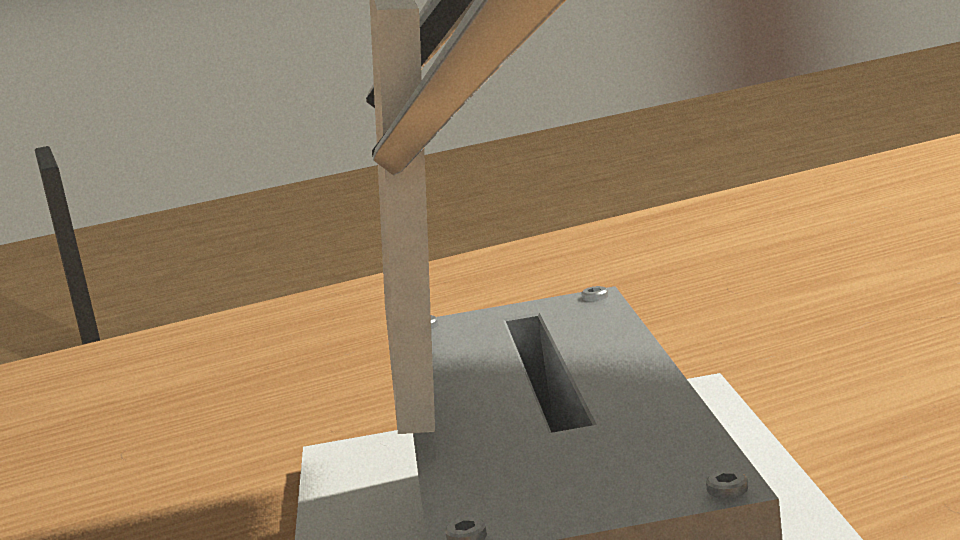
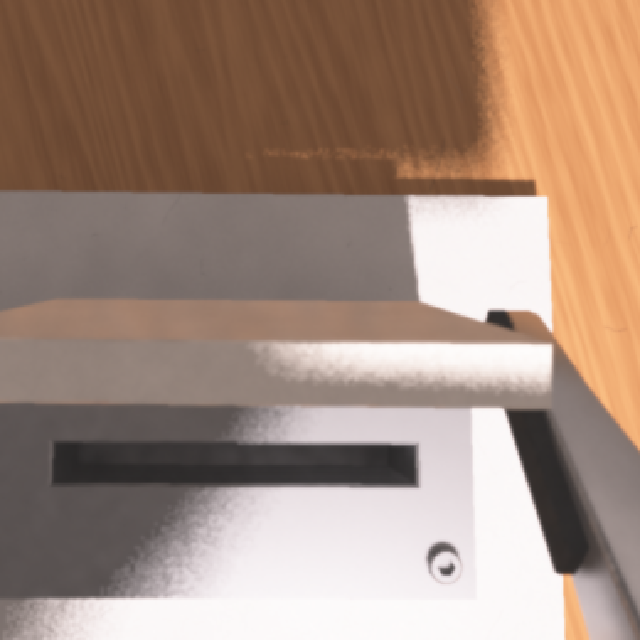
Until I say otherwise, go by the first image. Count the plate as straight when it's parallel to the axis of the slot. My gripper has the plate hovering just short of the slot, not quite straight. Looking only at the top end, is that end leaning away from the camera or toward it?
Toward the camera.
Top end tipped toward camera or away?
toward
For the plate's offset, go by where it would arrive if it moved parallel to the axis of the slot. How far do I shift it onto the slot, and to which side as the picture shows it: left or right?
24.7 mm to the right
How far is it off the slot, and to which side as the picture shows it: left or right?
24.7 mm to the left
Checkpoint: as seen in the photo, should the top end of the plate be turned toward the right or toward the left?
left
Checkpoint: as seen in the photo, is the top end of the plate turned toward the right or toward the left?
right
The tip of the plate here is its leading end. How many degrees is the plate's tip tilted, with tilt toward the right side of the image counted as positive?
-6.9°
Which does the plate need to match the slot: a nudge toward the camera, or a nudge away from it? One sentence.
It needs a nudge away from the camera.
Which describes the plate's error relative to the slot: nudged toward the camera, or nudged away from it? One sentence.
It's nudged toward the camera.
